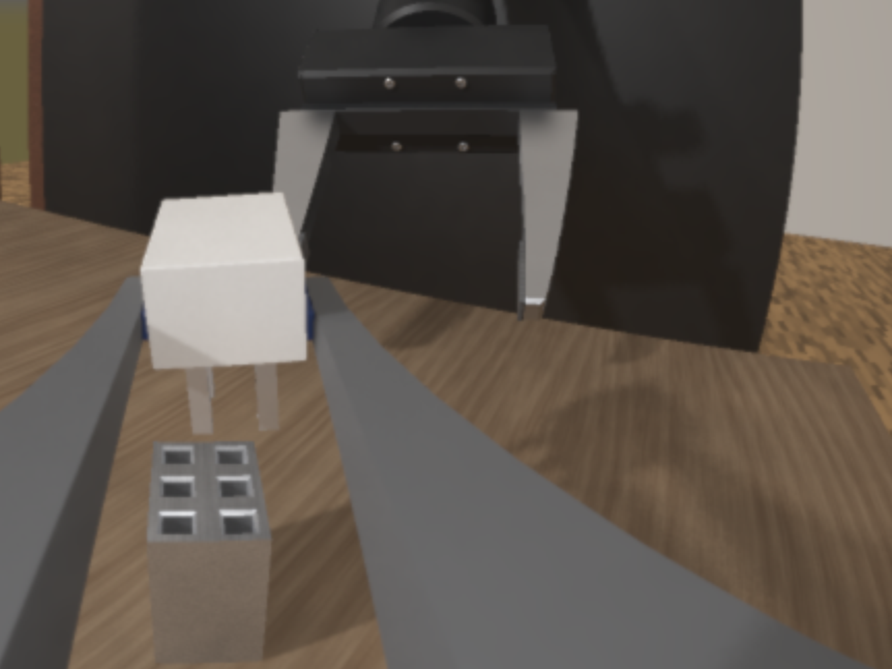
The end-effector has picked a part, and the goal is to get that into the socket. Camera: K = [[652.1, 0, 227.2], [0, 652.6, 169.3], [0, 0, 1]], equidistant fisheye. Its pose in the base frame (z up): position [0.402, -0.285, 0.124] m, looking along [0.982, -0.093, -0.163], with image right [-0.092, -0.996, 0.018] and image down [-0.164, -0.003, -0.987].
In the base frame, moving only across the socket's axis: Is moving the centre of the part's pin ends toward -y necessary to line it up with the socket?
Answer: No
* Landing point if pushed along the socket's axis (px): (232, 476)
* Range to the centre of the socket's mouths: 14.1 cm
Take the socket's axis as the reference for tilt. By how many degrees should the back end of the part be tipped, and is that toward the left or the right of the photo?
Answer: 5°, toward the right.
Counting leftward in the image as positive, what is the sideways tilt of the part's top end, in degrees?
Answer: 5°
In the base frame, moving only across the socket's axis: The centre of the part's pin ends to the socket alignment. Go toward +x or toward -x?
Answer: -x
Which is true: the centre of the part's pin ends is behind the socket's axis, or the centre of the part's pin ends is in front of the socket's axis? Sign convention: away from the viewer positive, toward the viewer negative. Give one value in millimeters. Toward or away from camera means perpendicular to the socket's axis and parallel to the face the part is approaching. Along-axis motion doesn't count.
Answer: 3.8
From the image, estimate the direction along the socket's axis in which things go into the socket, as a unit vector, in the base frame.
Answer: [0.00, 0.00, -1.00]
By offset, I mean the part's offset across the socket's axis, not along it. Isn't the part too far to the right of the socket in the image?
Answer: Yes
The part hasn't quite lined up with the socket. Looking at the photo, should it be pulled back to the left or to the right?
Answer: It should be pulled back to the left.
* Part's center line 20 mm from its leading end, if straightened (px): (237, 298)
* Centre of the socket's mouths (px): (206, 486)
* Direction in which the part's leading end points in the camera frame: [0.07, 0.97, 0.24]
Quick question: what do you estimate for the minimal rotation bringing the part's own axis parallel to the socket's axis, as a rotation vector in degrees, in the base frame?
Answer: [5, 4, 0]
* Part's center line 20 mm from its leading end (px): (228, 302)
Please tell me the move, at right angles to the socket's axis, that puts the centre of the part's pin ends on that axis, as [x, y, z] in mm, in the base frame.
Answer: [-3.2, 5.8, 0.0]
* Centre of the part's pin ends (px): (235, 391)
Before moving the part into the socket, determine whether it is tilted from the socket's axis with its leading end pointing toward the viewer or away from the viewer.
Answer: Away
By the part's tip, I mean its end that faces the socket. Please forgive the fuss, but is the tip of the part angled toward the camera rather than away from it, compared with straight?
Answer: No
